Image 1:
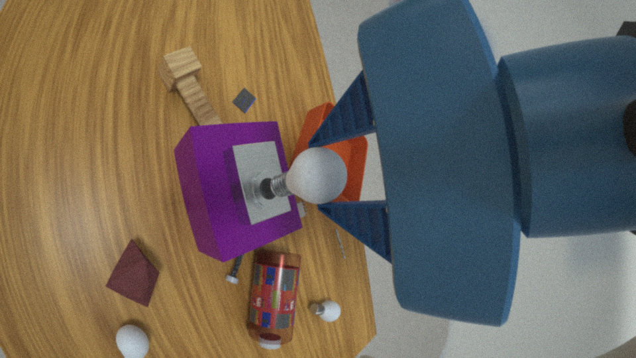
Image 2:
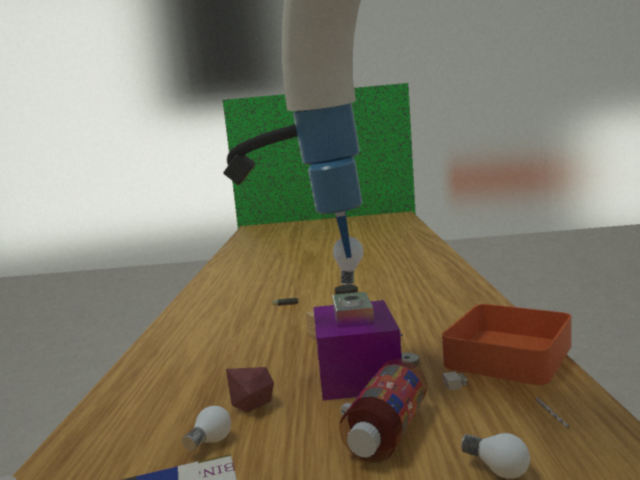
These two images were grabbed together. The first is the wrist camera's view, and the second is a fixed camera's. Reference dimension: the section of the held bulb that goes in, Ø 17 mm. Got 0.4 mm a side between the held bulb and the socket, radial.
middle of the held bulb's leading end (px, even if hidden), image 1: [278, 186]
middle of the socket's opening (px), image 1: [268, 188]
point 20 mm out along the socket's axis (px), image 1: [283, 185]
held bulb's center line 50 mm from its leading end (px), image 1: [333, 171]
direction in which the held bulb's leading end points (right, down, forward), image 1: [-0.77, 0.19, 0.61]
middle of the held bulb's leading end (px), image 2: [347, 283]
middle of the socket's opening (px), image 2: [351, 298]
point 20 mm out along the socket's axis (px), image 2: [350, 281]
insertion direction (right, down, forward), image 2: [0.09, 0.98, 0.19]
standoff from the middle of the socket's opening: 18.5 mm
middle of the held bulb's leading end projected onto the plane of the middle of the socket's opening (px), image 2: [348, 298]
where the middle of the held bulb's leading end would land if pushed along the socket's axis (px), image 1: [265, 189]
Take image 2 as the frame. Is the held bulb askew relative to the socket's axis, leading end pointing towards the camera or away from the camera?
towards
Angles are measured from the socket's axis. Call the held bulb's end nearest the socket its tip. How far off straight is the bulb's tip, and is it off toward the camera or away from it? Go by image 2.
3°, toward the camera
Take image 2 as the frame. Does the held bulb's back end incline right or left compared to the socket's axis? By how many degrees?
right, 6°
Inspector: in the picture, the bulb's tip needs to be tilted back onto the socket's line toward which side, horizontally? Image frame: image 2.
Right
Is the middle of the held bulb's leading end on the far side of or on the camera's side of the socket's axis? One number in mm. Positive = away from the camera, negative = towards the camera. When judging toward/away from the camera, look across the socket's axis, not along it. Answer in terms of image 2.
0.2
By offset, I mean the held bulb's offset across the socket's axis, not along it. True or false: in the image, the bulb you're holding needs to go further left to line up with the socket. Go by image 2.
False
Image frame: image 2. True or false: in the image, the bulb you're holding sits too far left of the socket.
True
